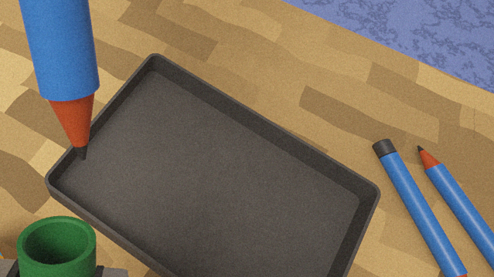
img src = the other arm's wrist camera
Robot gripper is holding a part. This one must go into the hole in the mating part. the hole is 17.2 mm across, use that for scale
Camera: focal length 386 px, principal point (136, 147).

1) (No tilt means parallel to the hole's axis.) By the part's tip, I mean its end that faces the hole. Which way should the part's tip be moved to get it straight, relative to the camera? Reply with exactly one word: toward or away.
toward

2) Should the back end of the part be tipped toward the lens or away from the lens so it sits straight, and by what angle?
Away from the lens, 3°

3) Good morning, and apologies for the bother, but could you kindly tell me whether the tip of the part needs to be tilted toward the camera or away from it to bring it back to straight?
Toward

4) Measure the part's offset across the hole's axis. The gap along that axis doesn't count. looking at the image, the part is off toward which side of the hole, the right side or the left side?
the right side

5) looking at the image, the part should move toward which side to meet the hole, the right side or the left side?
the left side

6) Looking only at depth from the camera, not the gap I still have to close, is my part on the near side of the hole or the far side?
It's on the far side.

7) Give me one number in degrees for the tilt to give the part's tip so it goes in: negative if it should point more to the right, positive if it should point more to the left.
+8°
